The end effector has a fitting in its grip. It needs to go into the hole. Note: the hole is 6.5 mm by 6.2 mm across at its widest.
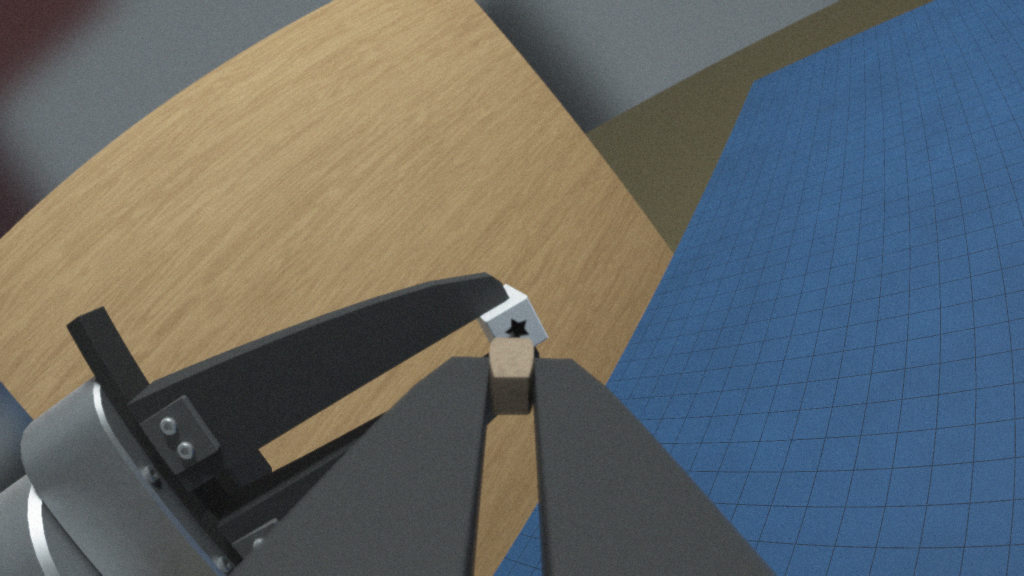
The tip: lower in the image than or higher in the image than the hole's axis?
lower

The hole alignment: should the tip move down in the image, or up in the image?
up
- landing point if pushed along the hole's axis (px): [504, 334]

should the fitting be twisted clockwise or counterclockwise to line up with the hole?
counterclockwise

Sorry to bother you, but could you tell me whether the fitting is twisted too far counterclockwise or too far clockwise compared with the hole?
Clockwise
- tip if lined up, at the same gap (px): [525, 336]

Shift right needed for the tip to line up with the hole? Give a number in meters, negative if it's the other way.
0.0034
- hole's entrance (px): [517, 329]
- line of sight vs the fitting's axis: 21 degrees
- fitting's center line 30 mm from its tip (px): [511, 394]

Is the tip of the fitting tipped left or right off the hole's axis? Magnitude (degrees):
right, 15 degrees
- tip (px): [512, 341]
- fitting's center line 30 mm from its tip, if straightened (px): [550, 376]

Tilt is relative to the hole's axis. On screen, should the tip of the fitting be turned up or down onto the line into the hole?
down

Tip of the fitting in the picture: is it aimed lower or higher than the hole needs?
higher
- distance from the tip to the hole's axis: 0.0036 m
